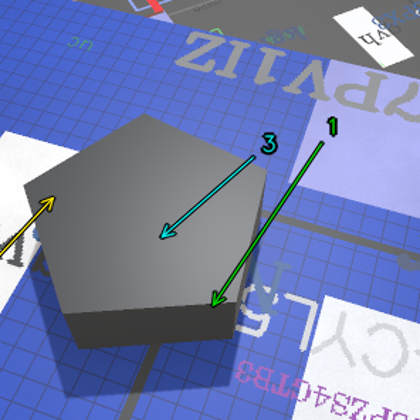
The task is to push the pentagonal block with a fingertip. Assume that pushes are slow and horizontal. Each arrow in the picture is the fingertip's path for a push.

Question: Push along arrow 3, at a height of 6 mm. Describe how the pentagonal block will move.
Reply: It slides along with almost no turn.
